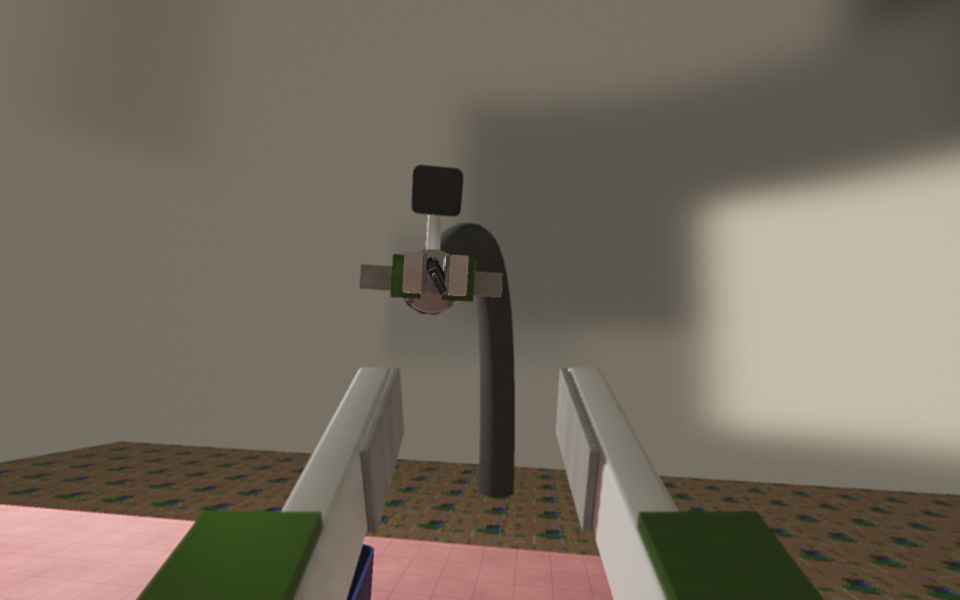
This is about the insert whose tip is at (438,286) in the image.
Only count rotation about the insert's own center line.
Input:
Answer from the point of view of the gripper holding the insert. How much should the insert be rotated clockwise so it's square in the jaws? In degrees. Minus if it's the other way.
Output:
-31
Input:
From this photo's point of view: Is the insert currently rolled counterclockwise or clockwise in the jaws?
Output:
Counterclockwise
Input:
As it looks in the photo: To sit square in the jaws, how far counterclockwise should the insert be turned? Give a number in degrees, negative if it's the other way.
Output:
-31
